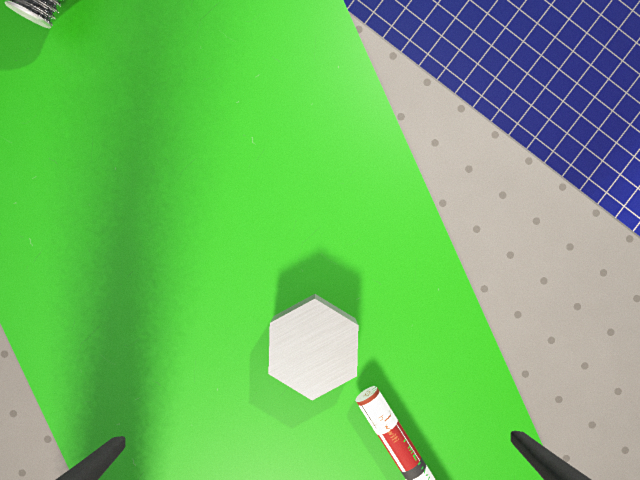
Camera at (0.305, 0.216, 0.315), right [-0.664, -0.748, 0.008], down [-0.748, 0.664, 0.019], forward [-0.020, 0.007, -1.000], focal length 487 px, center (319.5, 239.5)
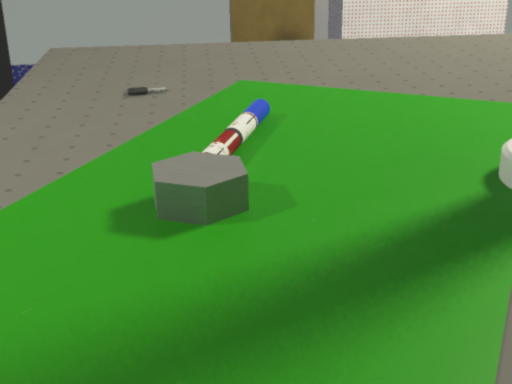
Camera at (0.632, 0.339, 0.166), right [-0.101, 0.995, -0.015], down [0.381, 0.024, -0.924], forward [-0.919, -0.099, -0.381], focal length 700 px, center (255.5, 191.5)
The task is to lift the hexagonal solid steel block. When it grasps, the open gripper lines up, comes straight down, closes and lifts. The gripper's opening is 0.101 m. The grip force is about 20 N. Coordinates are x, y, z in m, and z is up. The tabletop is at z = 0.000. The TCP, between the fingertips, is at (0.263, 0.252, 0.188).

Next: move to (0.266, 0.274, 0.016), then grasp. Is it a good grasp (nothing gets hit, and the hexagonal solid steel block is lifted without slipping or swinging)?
Yes.

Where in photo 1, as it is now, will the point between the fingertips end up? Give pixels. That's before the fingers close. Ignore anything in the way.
(287, 340)
